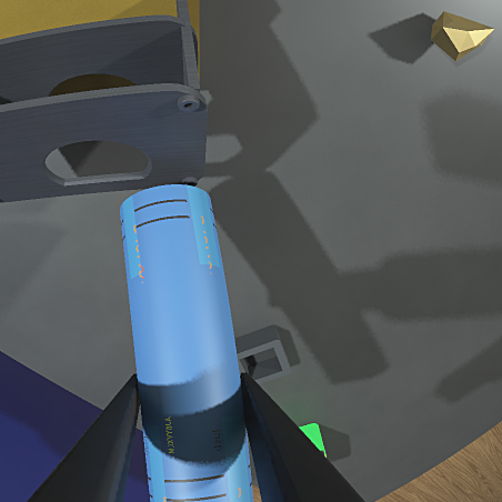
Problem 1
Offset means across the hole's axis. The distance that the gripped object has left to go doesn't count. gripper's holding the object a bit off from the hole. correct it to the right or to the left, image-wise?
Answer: to the left
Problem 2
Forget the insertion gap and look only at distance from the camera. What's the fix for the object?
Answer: Move it toward the camera.
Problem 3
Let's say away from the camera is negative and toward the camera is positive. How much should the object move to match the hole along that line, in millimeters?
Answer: +18.8 mm
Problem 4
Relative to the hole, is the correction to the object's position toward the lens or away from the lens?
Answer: Toward the lens
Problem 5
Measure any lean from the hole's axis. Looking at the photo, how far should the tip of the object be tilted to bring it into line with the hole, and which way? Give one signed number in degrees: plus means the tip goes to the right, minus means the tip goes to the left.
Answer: 4.6°
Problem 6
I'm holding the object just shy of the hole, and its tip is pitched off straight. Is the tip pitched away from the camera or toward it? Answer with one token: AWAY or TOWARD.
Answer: AWAY
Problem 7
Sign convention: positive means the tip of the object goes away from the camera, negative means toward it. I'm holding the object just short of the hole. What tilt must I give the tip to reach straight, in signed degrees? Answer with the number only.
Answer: -4.8
